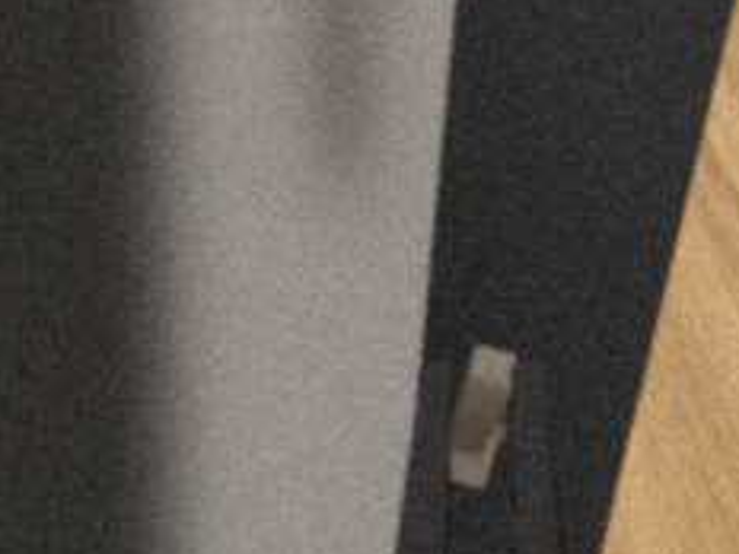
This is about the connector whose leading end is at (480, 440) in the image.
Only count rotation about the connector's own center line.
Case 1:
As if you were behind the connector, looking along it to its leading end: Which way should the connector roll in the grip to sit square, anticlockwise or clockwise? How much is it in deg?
Anticlockwise, 16 degrees
